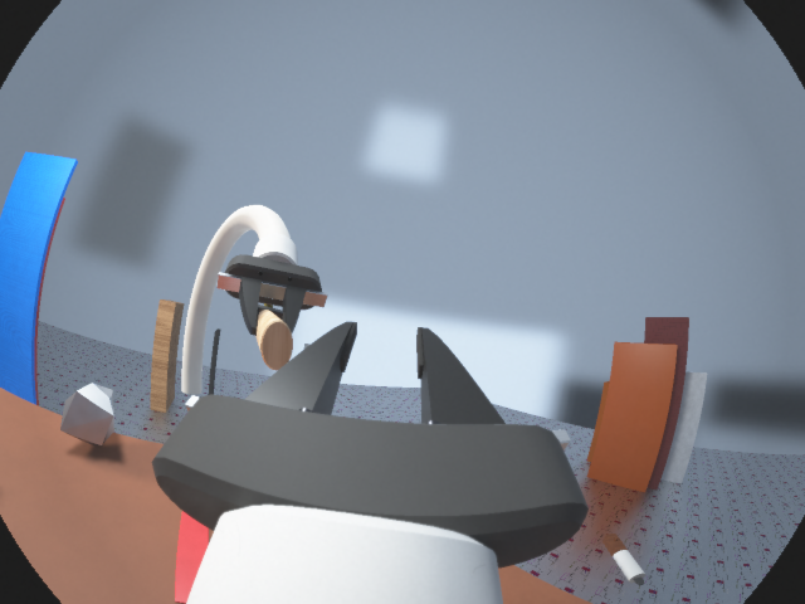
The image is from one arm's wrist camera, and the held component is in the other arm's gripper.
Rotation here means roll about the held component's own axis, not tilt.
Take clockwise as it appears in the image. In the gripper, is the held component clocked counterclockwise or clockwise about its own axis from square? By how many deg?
4° counterclockwise

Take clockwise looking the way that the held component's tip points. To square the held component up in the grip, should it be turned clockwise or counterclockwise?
Counterclockwise
